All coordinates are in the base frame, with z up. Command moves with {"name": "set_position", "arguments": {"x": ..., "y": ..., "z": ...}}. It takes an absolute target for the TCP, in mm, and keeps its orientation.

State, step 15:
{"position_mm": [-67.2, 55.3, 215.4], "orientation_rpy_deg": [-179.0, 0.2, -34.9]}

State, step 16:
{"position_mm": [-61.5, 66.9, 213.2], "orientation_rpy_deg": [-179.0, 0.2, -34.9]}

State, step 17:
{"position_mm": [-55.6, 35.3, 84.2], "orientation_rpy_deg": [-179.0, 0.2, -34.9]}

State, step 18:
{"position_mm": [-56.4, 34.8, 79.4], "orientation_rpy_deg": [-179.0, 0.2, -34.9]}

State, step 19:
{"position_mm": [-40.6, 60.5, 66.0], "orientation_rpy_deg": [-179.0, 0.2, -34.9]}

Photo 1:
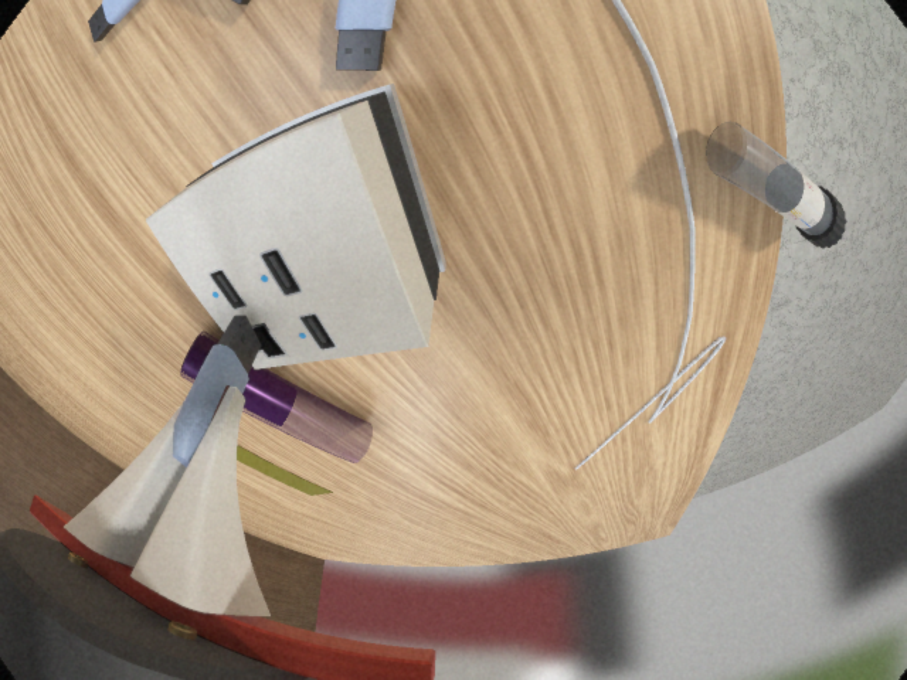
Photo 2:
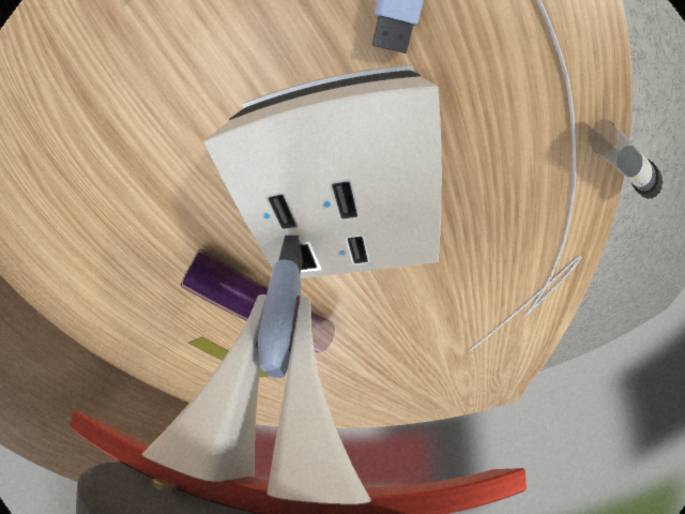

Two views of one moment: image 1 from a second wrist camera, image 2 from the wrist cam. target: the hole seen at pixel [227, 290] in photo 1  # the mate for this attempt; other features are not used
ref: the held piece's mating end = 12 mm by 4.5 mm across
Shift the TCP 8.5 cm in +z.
{"name": "set_position", "arguments": {"x": -40.6, "y": 60.5, "z": 151.0}}

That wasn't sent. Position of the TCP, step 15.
[-67.2, 55.3, 215.4]

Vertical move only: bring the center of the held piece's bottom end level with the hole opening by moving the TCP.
{"name": "set_position", "arguments": {"x": -40.6, "y": 60.5, "z": 63.6}}
